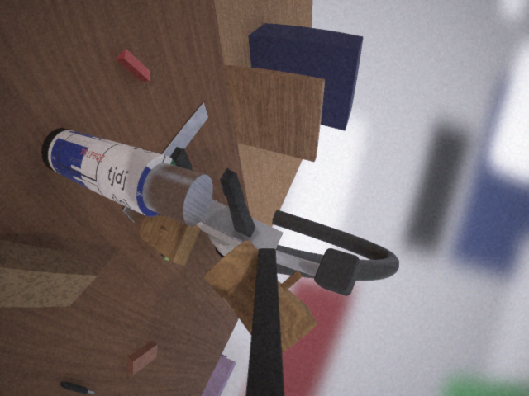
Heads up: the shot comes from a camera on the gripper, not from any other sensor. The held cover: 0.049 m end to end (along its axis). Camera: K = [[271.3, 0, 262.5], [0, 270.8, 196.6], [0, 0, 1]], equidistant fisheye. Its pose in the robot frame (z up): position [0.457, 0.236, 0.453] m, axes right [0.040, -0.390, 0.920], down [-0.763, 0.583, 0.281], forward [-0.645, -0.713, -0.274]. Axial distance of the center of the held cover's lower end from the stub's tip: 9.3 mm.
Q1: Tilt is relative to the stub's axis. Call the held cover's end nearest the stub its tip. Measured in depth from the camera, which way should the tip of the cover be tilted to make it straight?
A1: Away from the camera
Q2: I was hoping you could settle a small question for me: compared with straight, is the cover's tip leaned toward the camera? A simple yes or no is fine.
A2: Yes
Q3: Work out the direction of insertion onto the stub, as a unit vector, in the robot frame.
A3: [0.00, 0.00, -1.00]
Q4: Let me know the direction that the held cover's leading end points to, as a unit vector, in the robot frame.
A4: [0.40, -0.30, -0.87]
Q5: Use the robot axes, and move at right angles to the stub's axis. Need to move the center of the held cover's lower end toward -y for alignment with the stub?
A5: no
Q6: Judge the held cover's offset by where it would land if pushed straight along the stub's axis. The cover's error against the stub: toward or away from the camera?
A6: Away
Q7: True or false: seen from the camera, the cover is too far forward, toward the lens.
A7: False
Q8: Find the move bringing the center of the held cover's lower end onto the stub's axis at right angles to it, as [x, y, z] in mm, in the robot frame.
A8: [36.9, 2.4, 0.0]
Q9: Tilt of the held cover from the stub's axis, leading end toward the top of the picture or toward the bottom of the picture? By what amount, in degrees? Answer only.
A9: up, 29 deg
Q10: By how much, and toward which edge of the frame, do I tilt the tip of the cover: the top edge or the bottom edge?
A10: 29° toward the bottom edge
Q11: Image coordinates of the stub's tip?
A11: (199, 200)
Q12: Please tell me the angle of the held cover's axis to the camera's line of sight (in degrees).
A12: 84 deg
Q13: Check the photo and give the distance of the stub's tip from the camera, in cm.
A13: 11.2 cm
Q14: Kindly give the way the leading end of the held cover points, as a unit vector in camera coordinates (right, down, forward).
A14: [-0.66, -0.72, 0.19]
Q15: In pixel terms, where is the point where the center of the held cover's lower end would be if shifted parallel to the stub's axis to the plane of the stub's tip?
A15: (210, 252)
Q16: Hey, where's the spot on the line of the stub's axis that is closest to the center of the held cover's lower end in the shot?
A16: (218, 207)
